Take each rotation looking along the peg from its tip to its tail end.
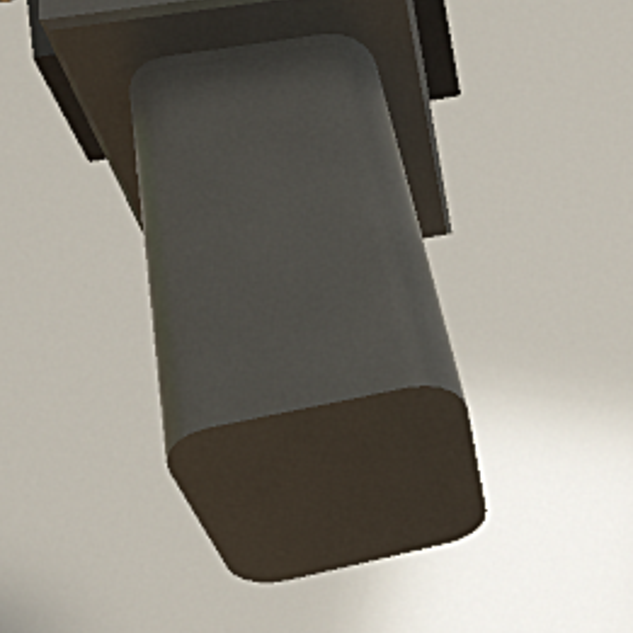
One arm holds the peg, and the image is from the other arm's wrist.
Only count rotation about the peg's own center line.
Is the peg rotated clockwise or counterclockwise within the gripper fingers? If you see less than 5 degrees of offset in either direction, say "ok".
ok
